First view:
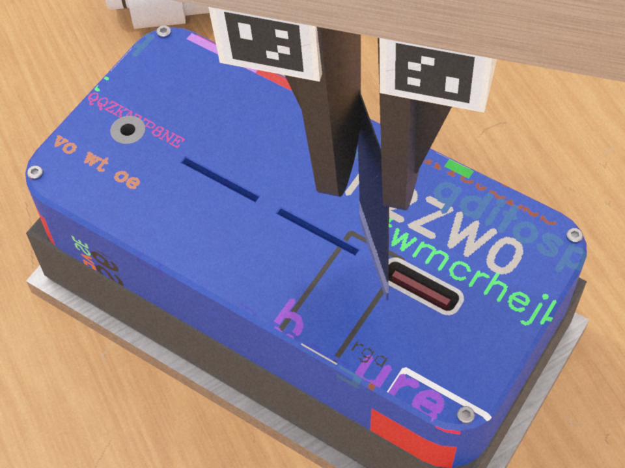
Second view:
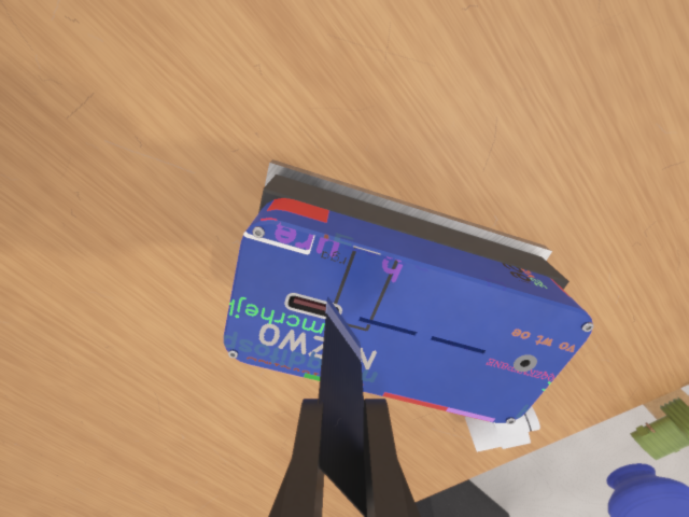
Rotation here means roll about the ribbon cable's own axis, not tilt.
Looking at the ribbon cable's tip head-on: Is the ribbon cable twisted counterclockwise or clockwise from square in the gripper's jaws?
clockwise

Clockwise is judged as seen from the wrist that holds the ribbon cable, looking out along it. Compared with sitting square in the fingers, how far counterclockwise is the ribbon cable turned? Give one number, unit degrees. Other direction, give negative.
+30.3

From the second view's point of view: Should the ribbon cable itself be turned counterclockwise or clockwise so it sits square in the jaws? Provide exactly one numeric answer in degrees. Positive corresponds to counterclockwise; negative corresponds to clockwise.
-30.3

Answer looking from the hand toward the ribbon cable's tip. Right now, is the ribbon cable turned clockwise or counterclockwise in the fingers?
counterclockwise
